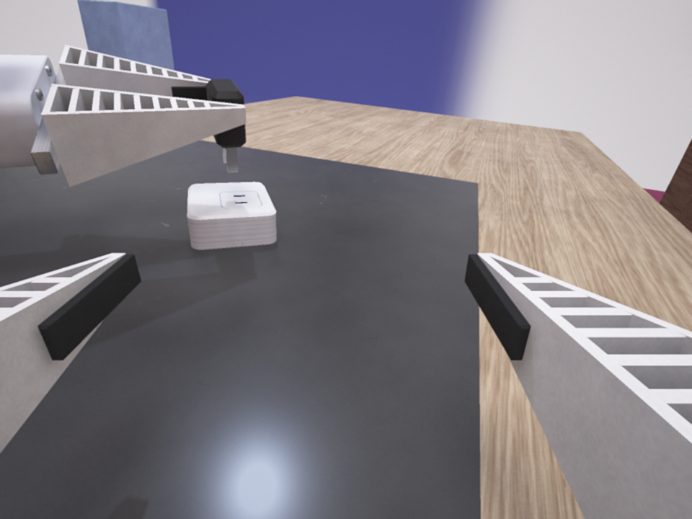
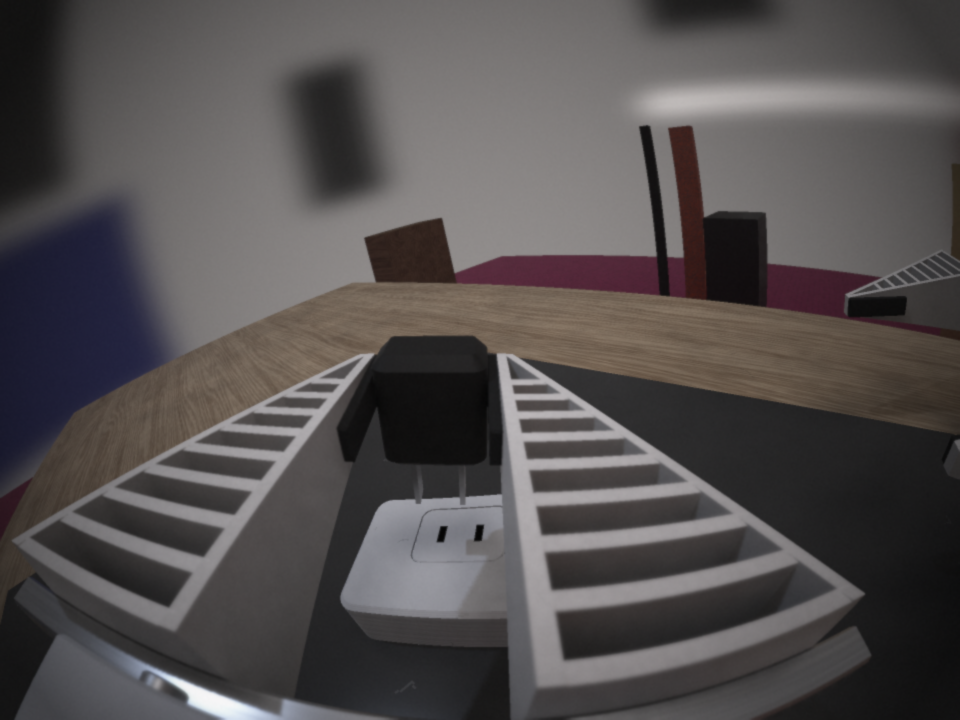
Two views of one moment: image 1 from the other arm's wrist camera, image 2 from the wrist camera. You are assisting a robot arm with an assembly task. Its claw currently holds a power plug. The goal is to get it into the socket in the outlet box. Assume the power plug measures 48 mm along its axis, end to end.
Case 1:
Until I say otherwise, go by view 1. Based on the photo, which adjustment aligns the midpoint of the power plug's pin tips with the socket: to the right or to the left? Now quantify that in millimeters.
5 mm right
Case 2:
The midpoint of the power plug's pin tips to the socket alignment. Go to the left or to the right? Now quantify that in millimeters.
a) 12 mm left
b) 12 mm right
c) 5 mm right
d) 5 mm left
c
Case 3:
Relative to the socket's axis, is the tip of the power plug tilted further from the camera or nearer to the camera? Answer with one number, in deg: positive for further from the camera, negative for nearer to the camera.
12
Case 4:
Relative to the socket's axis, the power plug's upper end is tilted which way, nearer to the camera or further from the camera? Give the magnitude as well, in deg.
12° nearer
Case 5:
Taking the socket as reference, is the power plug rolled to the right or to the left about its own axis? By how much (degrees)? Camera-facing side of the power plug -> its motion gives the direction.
6° right
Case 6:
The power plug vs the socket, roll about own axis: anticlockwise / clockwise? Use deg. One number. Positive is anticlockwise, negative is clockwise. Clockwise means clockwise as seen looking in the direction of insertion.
6
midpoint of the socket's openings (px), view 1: x=240, y=199
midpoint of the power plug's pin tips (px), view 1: x=230, y=166
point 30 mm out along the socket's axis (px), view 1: x=237, y=152
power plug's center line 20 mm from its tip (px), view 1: x=228, y=135
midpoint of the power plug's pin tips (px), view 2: x=441, y=497
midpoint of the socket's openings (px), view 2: x=460, y=533
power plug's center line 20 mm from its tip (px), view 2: x=437, y=444
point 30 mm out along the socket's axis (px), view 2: x=436, y=465
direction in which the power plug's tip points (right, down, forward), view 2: [0.00, 0.90, 0.43]
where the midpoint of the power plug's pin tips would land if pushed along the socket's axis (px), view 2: x=458, y=543
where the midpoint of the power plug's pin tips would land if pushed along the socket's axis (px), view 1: x=233, y=199
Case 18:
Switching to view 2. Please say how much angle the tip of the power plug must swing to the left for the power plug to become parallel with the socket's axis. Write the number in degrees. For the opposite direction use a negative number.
-10
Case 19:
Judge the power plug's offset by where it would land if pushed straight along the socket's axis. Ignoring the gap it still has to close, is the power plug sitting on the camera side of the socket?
Yes
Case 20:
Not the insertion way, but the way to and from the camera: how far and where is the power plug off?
4 mm too close to the camera
